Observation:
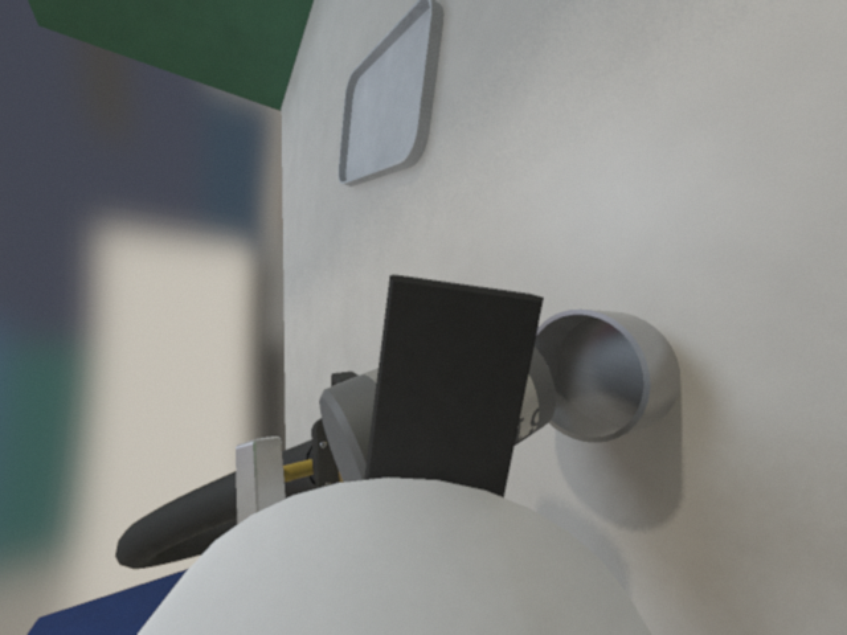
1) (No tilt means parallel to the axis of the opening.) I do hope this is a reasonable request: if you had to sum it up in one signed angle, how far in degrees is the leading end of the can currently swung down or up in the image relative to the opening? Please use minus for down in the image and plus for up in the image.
+16°
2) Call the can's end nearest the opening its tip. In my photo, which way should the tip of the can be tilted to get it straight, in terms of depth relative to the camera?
Away from the camera
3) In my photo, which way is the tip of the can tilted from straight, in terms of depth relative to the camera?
Toward the camera
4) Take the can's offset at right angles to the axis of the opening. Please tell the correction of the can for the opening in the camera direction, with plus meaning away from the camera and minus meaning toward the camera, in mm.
-14.7 mm
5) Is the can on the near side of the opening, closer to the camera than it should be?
No
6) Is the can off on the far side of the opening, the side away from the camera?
Yes
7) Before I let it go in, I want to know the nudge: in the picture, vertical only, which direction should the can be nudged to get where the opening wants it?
Down
